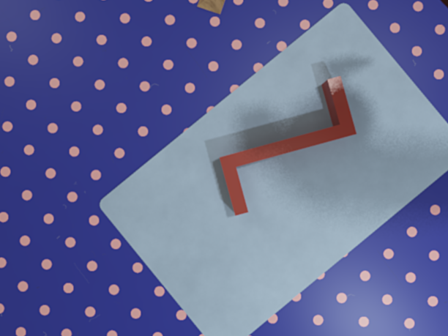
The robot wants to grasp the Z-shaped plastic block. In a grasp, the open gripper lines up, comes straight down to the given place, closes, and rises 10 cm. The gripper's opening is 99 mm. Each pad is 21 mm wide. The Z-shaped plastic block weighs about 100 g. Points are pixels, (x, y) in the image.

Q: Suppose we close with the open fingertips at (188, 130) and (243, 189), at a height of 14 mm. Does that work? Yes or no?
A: No
